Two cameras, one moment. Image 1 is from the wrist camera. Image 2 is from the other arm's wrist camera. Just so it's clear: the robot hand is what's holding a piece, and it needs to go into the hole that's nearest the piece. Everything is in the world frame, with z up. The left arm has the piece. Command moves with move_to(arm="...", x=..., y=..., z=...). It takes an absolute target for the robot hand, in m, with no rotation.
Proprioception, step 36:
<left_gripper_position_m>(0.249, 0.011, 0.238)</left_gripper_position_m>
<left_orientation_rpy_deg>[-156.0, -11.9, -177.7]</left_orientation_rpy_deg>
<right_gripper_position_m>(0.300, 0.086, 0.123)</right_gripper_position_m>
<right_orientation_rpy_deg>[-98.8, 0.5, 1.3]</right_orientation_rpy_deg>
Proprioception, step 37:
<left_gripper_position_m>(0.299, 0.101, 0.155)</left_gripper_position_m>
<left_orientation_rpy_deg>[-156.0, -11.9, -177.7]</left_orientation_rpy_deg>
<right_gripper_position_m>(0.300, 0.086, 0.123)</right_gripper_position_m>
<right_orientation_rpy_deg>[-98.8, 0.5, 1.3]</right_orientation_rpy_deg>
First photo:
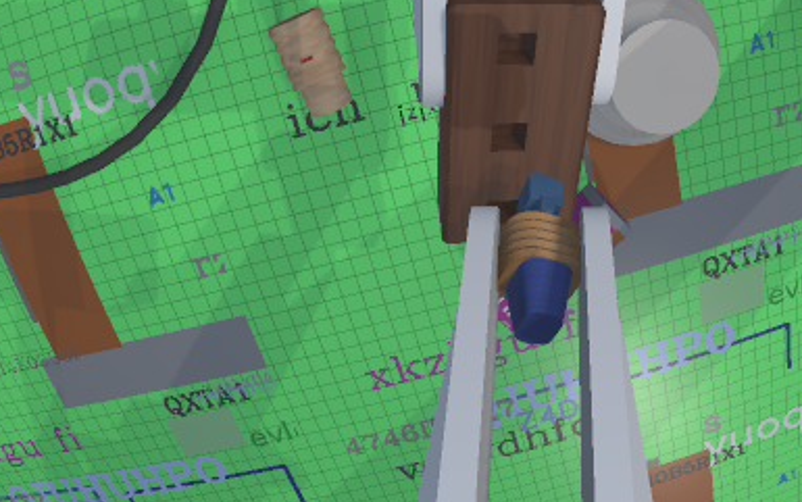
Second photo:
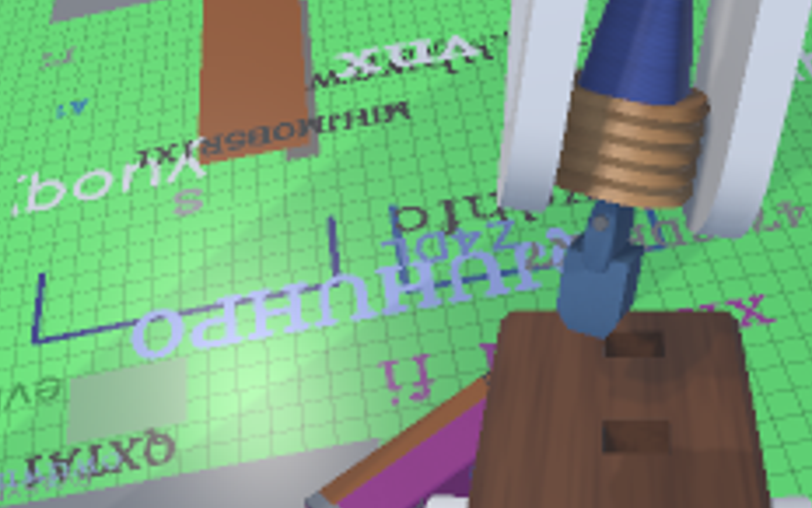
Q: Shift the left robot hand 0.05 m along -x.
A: move_to(arm="left", x=0.249, y=0.101, z=0.155)
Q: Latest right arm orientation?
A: [-98.8, 0.5, 1.3]
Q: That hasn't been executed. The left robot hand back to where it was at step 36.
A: move_to(arm="left", x=0.249, y=0.011, z=0.238)
